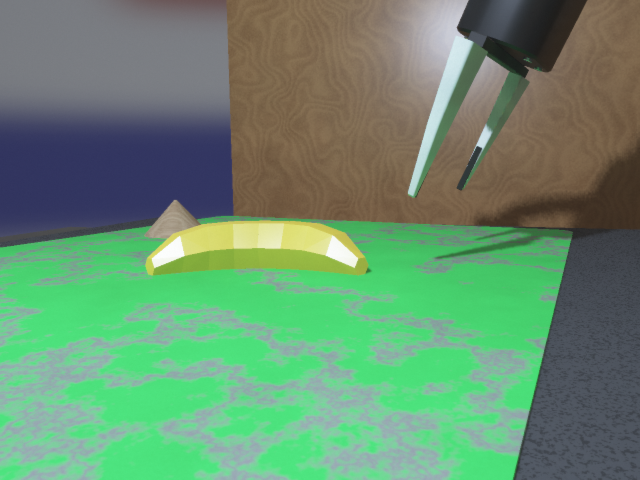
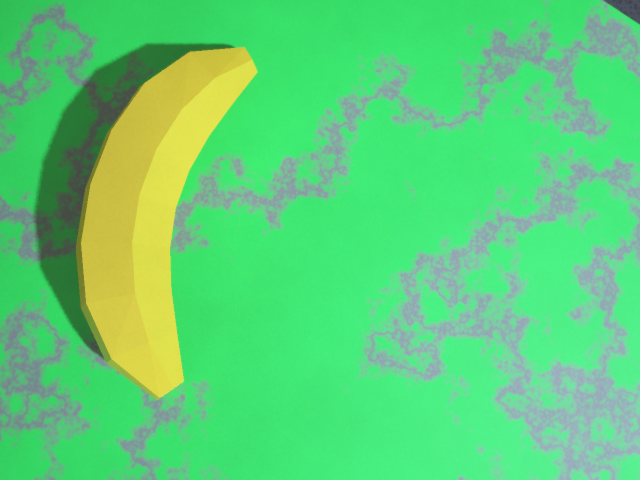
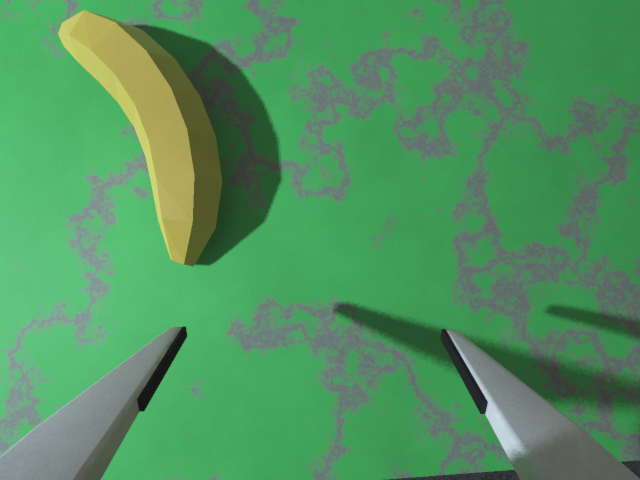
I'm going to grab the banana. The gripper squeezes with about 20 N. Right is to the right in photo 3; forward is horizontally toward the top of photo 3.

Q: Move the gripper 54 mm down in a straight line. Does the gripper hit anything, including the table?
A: Yes.
